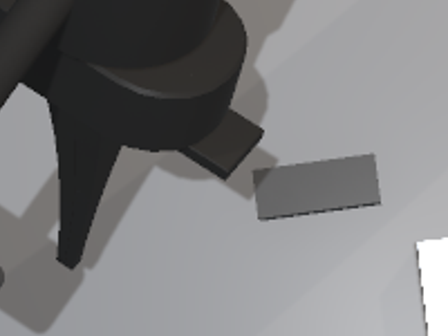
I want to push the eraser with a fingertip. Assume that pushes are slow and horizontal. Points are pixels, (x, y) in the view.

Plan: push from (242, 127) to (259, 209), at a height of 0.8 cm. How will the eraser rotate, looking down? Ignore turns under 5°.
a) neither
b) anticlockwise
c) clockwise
b
